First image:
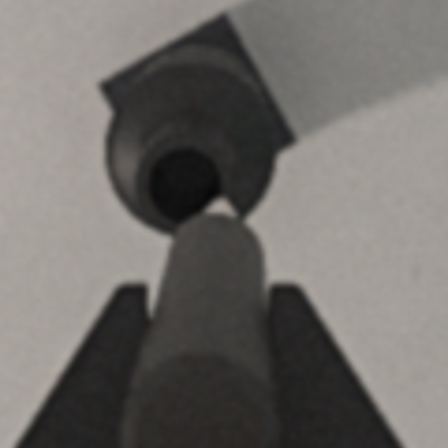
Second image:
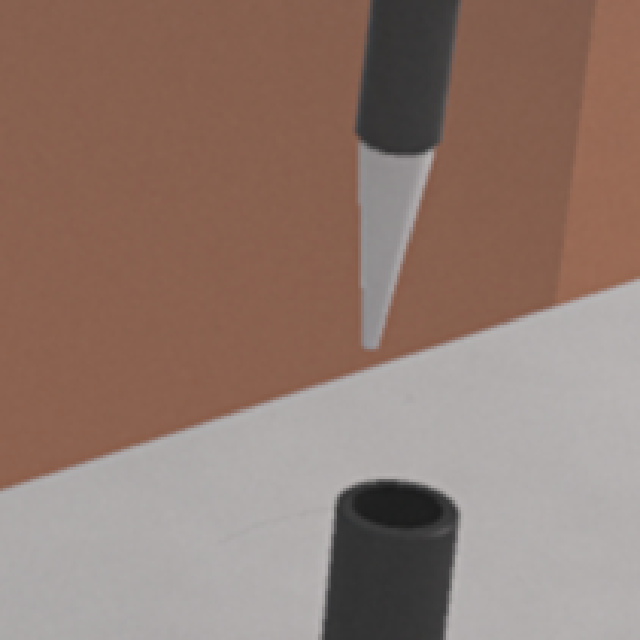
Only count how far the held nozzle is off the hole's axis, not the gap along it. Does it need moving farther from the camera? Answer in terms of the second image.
Yes.

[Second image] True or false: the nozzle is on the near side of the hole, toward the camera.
True

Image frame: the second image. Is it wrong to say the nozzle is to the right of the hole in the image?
Yes

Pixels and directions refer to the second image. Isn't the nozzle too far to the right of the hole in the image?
No

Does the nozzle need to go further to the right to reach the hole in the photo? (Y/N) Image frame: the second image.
Y
